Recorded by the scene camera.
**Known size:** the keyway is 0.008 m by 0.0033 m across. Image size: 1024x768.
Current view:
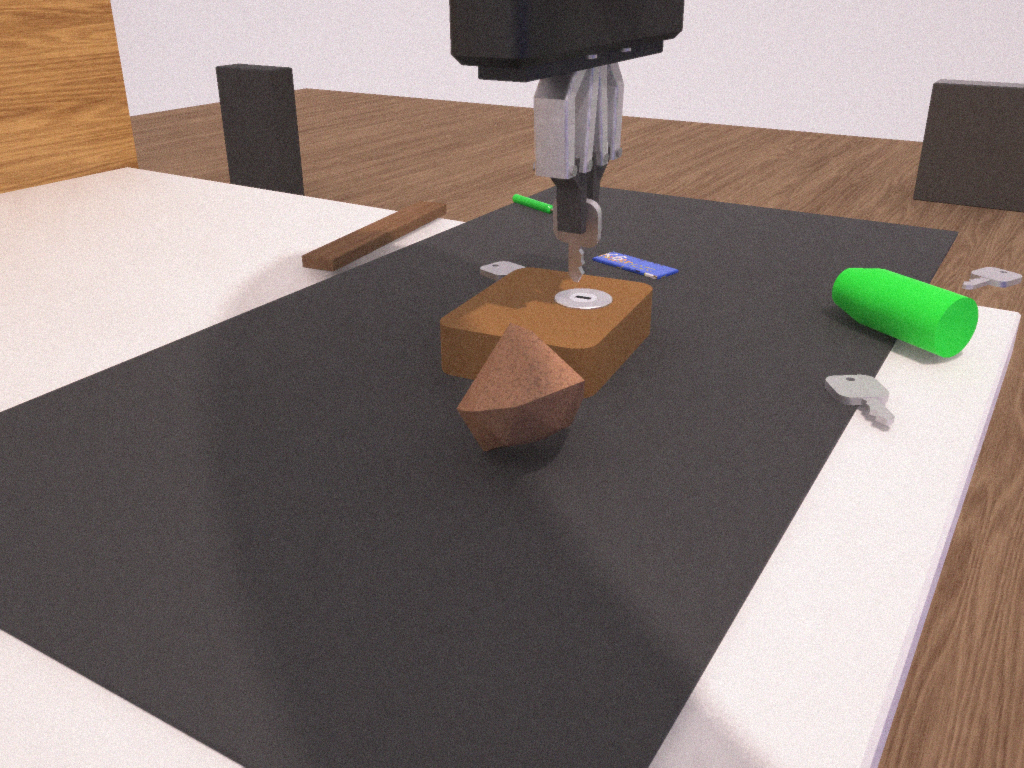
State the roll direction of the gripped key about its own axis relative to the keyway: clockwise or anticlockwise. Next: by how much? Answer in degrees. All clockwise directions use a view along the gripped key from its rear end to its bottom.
Hard to tell from this view: somewhere between 20° clockwise and 11° anticlockwise. I'd look again from closer, or from another side.
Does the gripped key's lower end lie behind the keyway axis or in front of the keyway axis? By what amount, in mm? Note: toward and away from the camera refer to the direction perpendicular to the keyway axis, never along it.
3.1 mm in front
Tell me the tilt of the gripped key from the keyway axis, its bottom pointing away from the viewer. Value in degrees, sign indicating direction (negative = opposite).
13
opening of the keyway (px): [583, 297]
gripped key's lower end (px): [576, 280]
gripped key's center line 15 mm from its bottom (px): [576, 253]
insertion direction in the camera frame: [0.00, 0.91, 0.41]
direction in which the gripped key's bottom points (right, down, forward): [0.04, 0.79, 0.61]
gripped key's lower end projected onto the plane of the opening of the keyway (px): [576, 299]
